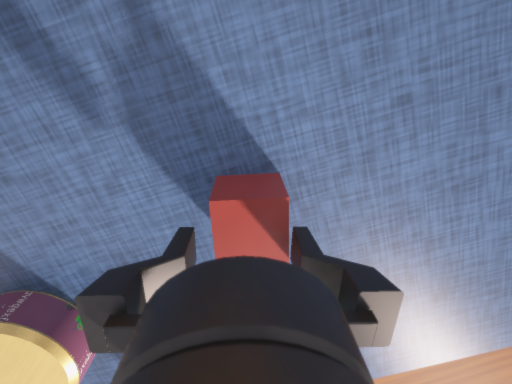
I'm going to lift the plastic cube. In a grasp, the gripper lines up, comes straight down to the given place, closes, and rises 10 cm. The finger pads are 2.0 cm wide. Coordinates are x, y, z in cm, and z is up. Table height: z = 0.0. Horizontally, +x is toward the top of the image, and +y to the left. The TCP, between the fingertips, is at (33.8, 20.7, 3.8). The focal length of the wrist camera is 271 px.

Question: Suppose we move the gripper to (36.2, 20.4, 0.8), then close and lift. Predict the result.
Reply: It's held firmly, and lifts cleanly.

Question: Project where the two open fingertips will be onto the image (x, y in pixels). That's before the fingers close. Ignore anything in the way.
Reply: (206, 180) and (291, 181)

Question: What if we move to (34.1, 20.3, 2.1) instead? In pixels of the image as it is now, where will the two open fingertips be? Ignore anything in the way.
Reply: (208, 222) and (295, 222)

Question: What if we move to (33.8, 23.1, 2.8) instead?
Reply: (156, 235) and (247, 234)

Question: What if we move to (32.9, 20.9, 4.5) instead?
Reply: (192, 266) and (290, 265)
